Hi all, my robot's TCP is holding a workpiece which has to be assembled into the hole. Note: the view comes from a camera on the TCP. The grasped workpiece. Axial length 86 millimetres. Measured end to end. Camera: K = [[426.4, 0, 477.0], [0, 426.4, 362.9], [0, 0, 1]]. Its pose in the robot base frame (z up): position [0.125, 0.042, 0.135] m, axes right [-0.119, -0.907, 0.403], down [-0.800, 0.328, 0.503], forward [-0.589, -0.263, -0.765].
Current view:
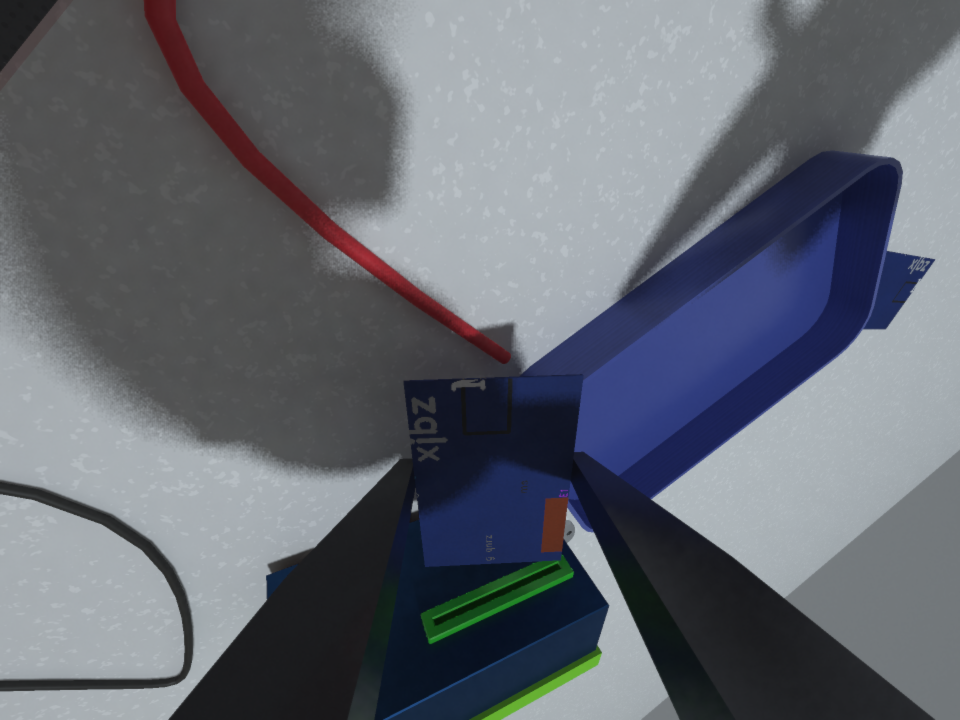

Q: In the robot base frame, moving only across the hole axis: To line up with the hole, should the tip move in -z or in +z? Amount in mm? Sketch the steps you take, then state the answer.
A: Move right ≈ 3.2 mm, along [-0.11, -0.88, 0.46]
Move away from the camera ≈ -5.6 mm, along [-0.06, -0.46, -0.89]
z: 3.2 × 0.46 + -5.6 × -0.89 = 6.5 mm
Final answer: +z, 6.5 mm

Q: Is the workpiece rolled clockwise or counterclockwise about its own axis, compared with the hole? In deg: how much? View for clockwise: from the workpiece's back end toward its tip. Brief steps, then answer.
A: Across its tip, its midline runs from (428, 566) to (557, 559)
Matched to the hole, that would run from (431, 588) to (548, 540)
So it's rolled about 21° clockwise
Final answer: clockwise, 21 degrees

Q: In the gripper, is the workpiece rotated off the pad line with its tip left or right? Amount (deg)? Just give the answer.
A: 0 degrees

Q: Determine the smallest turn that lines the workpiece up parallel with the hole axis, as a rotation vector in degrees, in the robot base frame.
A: [0, -4, 2]

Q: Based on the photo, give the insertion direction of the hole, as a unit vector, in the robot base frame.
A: [-0.99, 0.12, 0.00]

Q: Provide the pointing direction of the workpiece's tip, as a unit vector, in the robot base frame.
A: [-0.99, 0.15, 0.07]

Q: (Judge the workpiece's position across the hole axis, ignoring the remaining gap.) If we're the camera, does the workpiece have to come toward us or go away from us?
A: toward us

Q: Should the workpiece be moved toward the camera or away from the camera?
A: toward the camera

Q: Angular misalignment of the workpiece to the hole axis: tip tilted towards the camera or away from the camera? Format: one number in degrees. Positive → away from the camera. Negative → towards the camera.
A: -4
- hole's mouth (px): (500, 591)
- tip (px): (493, 562)
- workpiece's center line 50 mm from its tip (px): (493, 468)
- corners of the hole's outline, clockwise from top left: (433, 618), (557, 562), (561, 567), (435, 625)
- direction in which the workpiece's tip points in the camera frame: [0.02, 0.87, 0.49]
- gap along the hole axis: 10.8 mm
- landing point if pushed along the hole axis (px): (492, 578)
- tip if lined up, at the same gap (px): (500, 576)
